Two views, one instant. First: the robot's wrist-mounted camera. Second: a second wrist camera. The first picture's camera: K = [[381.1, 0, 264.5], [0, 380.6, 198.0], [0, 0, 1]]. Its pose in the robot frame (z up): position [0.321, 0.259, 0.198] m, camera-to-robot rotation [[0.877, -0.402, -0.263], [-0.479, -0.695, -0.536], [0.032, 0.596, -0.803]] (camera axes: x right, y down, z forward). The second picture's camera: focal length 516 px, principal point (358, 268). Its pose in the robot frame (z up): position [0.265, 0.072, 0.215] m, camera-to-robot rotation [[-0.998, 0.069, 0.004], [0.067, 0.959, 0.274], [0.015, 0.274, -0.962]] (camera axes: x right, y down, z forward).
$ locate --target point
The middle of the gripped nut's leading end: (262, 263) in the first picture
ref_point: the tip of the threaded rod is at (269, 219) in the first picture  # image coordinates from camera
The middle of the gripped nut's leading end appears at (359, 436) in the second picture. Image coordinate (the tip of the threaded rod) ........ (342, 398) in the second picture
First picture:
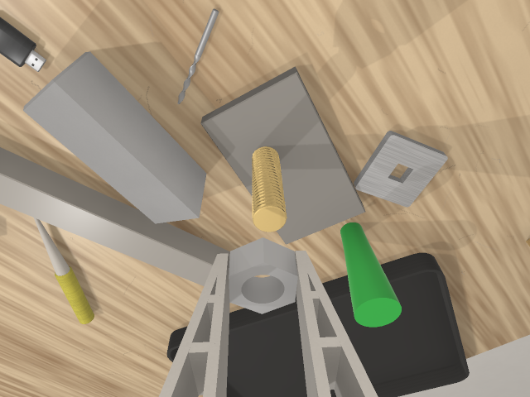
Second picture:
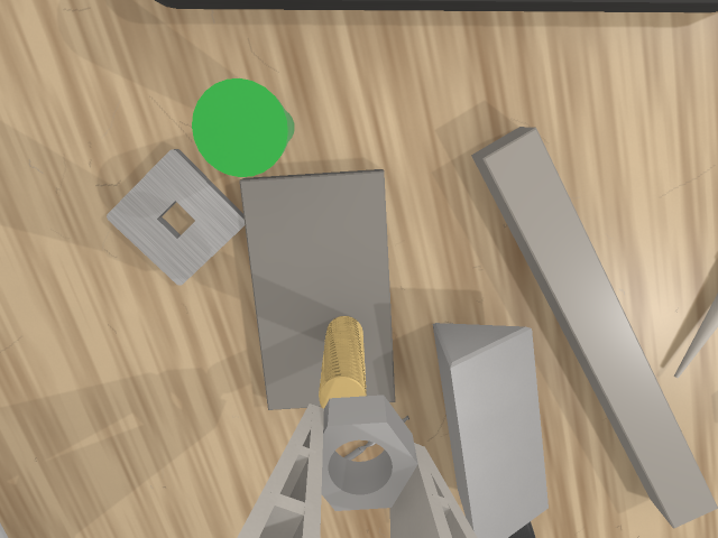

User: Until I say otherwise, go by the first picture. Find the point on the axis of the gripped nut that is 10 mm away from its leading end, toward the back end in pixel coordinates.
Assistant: (262, 282)
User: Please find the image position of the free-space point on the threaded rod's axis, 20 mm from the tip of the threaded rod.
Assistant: (271, 251)
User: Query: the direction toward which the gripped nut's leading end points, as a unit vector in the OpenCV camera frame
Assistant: [-0.03, -0.59, 0.81]
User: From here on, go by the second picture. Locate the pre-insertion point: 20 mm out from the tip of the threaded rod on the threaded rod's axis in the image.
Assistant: (341, 434)
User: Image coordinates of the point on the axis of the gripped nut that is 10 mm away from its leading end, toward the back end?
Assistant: (360, 459)
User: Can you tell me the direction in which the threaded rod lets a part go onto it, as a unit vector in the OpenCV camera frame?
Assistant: [-0.01, -0.27, 0.96]
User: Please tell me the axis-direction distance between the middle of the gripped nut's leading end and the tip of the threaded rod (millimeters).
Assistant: 23.6 mm
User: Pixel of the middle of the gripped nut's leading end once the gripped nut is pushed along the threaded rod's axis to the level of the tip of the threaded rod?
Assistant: (358, 394)
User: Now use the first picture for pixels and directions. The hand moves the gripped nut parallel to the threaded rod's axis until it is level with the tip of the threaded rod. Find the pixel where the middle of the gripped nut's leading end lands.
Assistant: (260, 226)
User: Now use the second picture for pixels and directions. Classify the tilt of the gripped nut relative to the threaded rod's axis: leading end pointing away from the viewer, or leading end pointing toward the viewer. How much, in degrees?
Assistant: Toward, 0.3 deg
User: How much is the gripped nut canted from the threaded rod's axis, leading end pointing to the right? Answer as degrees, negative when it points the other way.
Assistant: 0.1
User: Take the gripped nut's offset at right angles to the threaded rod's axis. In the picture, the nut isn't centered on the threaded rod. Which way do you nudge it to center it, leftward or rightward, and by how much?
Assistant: Leftward, 5.2 mm
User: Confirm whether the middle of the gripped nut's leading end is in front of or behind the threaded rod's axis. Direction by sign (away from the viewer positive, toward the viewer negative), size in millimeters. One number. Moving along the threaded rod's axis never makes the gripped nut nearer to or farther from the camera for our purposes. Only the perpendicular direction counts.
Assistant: -1.6
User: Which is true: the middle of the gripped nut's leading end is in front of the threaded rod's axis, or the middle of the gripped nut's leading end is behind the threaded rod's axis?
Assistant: In front
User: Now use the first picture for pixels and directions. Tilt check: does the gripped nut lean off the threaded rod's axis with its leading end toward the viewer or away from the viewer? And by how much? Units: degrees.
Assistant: Away, 0.3 deg
